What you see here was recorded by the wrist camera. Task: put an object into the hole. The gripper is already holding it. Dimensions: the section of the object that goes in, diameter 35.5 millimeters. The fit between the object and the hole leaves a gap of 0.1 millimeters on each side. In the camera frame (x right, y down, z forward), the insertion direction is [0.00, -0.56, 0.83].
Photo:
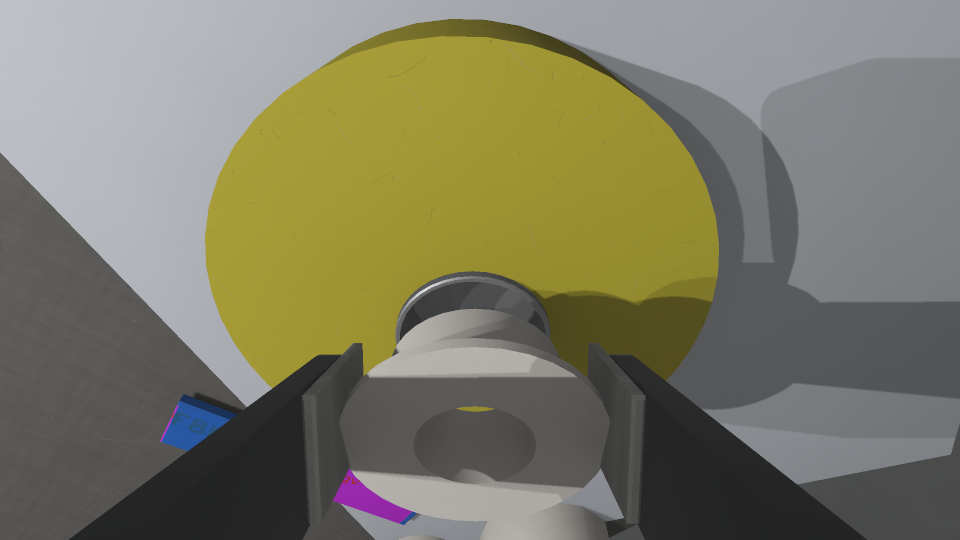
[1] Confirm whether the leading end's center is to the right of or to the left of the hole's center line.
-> right

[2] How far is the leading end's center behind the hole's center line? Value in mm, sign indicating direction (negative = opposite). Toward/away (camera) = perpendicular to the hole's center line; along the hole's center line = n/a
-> -6.1
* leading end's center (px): (475, 376)
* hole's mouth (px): (473, 341)
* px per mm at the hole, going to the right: 4.1
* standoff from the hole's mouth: 17.5 mm
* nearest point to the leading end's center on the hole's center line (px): (472, 396)
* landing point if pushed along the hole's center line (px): (476, 322)
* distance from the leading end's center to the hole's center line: 6.1 mm
